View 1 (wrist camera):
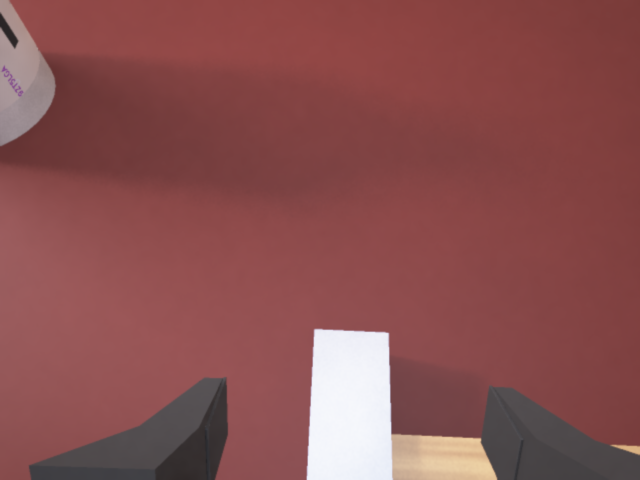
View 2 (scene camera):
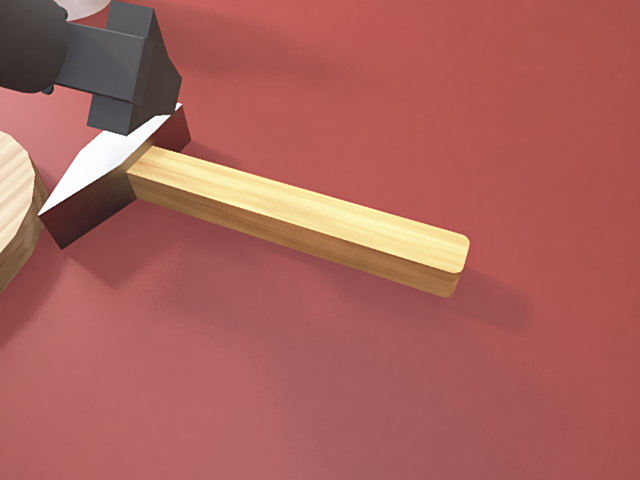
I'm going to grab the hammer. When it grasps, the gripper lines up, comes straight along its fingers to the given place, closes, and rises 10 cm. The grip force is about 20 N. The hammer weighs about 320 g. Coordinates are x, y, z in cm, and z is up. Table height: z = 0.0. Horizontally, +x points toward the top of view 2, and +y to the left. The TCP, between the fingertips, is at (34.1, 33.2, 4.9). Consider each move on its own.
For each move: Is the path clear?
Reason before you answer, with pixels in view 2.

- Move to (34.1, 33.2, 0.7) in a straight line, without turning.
Path of the gripper's tip: (111, 80) to (139, 154)
Height above the table: 4.9 cm to 0.7 cm
After 2.8 cm, a finger hits the hammer at (180, 160).
Answer: No.

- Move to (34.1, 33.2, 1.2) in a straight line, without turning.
Path of the gripper's tip: (111, 80) to (136, 147)
Height above the table: 4.9 cm to 1.2 cm
After 2.7 cm, a finger hits the hammer at (180, 160).
Answer: No.
